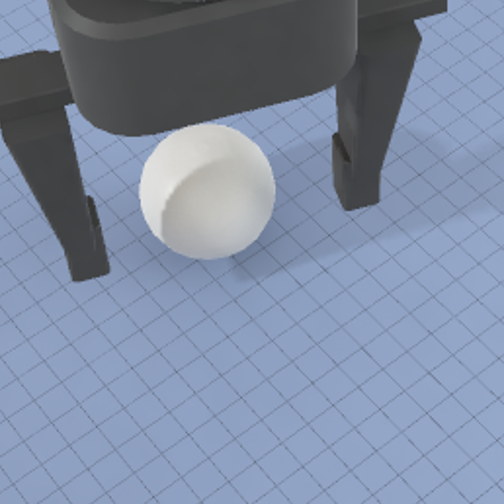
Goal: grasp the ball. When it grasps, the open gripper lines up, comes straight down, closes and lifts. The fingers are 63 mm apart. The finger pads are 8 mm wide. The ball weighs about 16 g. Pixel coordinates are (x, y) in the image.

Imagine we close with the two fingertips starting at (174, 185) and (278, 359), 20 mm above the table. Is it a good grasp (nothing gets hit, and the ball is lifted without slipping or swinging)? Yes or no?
No
